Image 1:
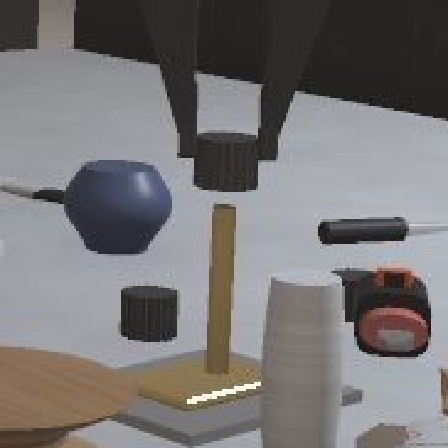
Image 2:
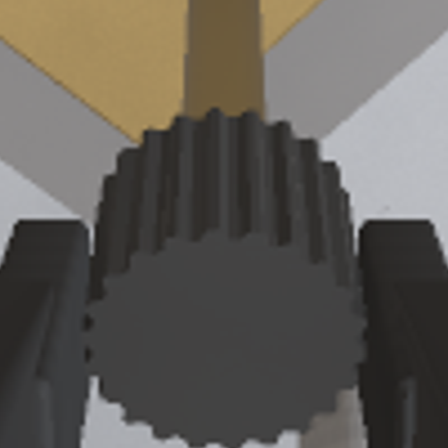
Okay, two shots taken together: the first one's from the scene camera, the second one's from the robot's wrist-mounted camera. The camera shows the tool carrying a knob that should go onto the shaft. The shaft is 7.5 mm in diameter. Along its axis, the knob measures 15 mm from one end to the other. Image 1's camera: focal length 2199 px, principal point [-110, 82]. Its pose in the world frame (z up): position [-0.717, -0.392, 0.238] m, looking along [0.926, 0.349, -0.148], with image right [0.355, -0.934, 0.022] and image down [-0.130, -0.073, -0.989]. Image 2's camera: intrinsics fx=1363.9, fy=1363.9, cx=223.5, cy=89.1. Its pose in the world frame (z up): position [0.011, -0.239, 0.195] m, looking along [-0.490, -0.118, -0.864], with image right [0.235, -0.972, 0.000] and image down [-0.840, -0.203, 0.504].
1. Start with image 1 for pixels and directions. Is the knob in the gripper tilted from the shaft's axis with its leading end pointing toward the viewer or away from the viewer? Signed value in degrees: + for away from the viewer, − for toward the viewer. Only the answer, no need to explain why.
0
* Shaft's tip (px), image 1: [224, 206]
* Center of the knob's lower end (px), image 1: [225, 185]
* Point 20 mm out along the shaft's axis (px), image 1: [227, 143]
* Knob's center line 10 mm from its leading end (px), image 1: [227, 154]
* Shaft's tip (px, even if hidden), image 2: [223, 169]
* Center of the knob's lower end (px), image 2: [223, 215]
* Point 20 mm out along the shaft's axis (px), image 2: [223, 326]
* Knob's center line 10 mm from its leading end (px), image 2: [223, 296]
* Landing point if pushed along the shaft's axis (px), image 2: [223, 169]
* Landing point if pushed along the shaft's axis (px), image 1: [224, 206]
